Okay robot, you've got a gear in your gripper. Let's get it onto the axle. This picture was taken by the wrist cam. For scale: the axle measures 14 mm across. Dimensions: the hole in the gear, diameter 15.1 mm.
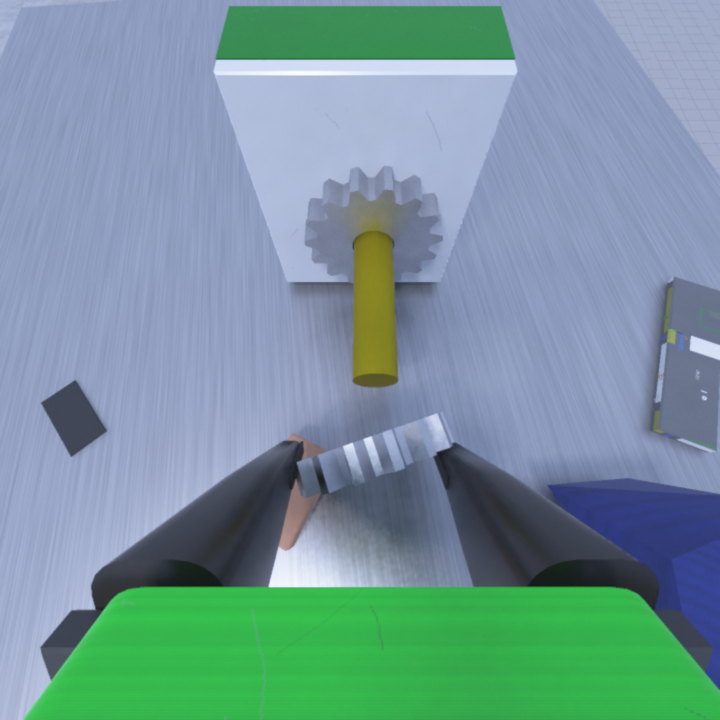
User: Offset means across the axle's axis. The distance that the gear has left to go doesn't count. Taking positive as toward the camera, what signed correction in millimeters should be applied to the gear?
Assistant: +10.0 mm
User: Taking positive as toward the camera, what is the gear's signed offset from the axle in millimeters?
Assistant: -10.0 mm
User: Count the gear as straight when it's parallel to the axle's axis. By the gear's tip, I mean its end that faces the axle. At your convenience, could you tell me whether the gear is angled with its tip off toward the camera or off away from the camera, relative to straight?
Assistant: Toward
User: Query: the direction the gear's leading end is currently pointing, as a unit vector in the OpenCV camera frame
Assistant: [-0.32, -0.92, 0.22]
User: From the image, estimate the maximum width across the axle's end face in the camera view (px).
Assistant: 46
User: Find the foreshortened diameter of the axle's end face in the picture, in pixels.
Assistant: 14
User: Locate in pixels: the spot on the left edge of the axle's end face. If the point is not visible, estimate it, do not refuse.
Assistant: (352, 381)
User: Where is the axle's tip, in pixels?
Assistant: (375, 380)
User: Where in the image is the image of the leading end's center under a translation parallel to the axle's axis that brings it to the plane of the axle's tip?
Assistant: (367, 390)
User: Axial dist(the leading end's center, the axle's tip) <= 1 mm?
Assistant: no
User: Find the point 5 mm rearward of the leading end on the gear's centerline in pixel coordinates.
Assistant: (373, 452)
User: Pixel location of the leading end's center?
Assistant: (368, 437)
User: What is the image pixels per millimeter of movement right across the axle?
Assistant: 3.3
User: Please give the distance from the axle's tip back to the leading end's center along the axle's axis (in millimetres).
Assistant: 15.4
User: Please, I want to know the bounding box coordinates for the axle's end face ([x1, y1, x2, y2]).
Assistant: [352, 373, 398, 387]
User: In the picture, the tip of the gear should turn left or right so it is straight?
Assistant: right
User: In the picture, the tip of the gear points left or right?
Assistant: left
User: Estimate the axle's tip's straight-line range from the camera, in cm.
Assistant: 10.4 cm
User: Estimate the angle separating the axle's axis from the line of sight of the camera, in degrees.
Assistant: 72
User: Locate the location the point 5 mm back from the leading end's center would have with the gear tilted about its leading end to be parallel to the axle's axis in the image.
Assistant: (368, 453)
